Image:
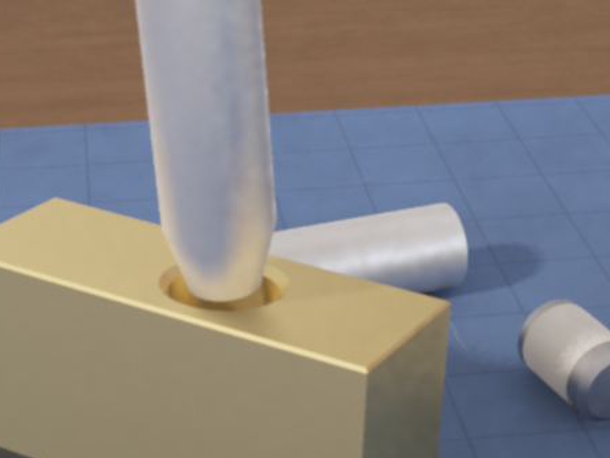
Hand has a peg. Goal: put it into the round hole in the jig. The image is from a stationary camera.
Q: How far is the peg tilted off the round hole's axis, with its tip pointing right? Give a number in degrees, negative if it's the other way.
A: 6
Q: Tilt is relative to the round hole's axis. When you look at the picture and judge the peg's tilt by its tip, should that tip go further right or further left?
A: The tip should go further left.
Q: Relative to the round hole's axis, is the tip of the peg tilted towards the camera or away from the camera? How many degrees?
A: Away, 5°
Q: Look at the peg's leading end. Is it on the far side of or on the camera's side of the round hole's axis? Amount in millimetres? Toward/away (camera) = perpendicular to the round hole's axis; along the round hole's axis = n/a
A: Camera's side, 6 mm
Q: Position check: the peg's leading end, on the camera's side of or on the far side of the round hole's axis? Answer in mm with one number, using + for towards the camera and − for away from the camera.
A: 6
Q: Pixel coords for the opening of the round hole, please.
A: (224, 282)
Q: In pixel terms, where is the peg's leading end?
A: (224, 282)
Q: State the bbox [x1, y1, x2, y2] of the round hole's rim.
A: [167, 260, 280, 306]
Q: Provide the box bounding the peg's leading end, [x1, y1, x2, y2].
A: [188, 264, 261, 301]
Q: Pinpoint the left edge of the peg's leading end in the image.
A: (188, 285)
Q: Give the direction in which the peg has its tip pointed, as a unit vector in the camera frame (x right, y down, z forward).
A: [0.05, 0.86, 0.51]
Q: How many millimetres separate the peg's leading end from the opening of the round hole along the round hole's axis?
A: 3 mm
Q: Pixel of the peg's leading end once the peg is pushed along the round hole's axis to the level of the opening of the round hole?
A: (224, 293)
